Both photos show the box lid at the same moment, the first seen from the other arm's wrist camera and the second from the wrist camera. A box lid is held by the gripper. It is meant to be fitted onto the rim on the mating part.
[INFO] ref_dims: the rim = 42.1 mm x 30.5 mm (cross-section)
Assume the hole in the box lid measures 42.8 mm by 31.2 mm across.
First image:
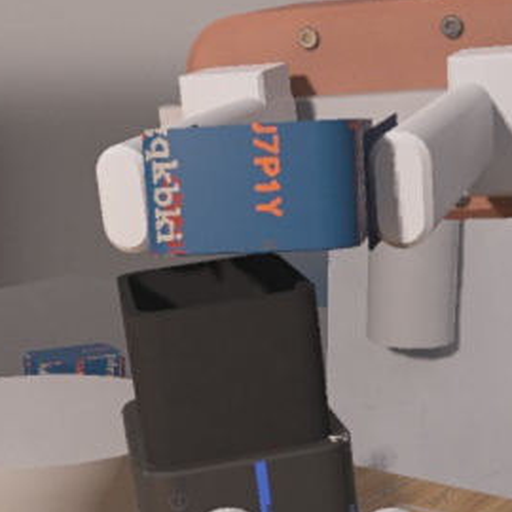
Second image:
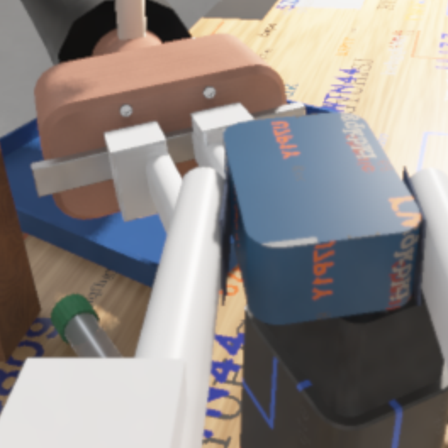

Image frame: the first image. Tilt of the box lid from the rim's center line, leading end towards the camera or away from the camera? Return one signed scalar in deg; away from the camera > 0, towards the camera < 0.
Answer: -4
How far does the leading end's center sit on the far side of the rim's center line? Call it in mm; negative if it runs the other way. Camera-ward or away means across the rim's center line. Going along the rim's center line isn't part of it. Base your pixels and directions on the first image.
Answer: +0.7
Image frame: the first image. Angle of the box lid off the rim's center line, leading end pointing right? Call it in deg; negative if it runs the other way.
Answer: -4
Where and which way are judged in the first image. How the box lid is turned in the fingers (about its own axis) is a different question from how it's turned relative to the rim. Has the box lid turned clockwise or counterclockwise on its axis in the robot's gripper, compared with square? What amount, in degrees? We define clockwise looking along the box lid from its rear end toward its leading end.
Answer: Counterclockwise, 11°
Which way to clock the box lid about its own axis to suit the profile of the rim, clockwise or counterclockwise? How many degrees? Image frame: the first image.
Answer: Counterclockwise, 18°
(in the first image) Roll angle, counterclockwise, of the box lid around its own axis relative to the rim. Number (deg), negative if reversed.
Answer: -18
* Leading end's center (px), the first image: (270, 238)
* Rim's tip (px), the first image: (208, 281)
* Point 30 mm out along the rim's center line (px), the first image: (184, 103)
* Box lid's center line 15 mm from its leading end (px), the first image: (266, 149)
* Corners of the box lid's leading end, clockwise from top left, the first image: (141, 257), (201, 230), (377, 223), (360, 249)
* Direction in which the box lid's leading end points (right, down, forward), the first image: [0.05, 0.98, 0.19]
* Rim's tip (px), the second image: (353, 252)
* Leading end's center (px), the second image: (311, 242)
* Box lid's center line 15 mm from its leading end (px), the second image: (313, 186)
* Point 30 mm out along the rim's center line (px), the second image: (365, 136)
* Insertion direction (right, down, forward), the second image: [-0.05, 0.93, 0.37]
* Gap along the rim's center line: 5.7 mm
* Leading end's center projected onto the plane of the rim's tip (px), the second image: (309, 263)
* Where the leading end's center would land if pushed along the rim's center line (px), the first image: (274, 271)
